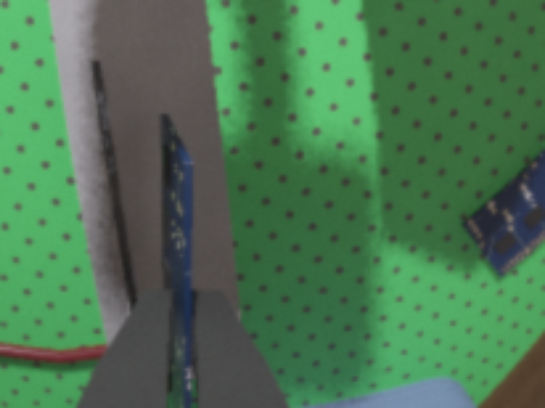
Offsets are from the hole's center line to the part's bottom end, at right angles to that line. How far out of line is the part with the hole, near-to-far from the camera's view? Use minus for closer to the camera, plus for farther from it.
+6.8 mm

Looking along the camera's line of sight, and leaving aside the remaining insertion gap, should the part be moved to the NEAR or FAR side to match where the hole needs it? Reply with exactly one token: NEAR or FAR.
NEAR

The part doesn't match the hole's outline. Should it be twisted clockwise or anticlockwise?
anticlockwise

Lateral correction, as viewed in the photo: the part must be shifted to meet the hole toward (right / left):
Left

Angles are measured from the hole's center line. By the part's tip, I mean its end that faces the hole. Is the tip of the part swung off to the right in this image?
No.
